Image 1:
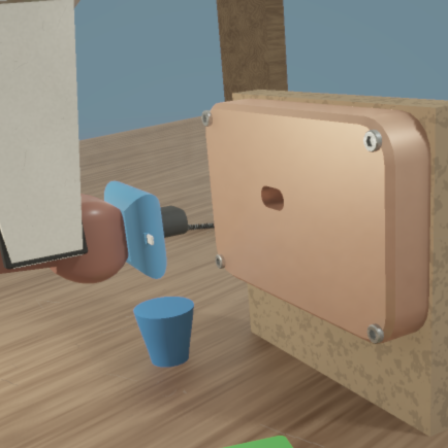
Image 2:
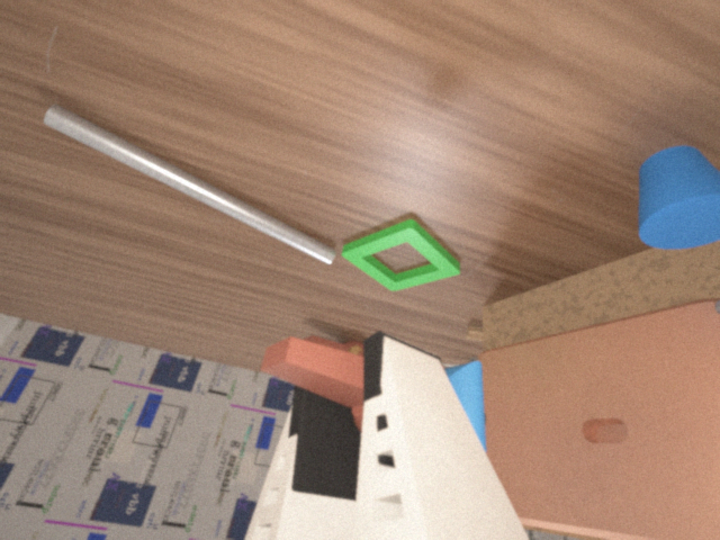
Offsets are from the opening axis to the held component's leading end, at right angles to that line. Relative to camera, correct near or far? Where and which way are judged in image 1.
Far

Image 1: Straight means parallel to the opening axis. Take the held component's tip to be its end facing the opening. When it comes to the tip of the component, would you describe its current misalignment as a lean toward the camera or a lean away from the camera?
Toward

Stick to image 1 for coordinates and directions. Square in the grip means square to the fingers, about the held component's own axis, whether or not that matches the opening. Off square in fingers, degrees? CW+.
+10.8°

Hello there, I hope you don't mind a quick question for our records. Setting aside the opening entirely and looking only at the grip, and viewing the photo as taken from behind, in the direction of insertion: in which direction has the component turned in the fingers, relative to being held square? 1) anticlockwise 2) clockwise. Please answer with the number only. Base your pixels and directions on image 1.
2

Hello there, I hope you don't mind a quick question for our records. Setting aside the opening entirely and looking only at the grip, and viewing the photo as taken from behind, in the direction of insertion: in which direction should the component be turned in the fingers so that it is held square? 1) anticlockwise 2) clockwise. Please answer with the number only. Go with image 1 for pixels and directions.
1
